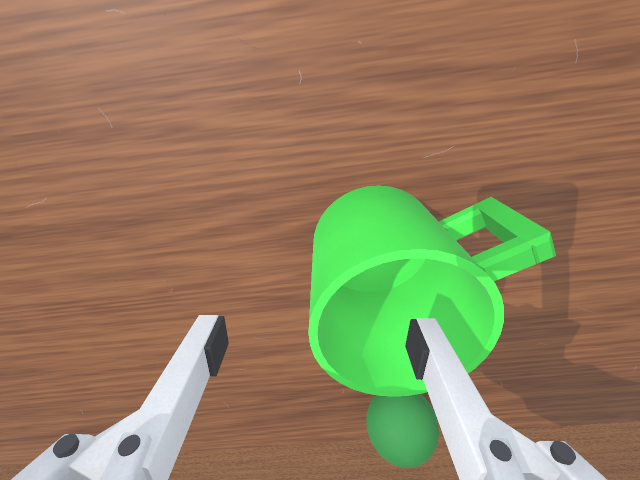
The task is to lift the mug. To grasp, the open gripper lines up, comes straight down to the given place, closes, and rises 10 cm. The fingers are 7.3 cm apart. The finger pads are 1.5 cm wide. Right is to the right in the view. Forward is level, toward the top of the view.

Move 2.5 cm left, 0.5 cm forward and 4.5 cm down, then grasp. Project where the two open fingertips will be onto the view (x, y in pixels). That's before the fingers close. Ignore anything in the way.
[203, 261] and [339, 263]

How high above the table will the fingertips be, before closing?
2.8 cm

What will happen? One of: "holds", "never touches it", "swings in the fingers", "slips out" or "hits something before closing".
holds
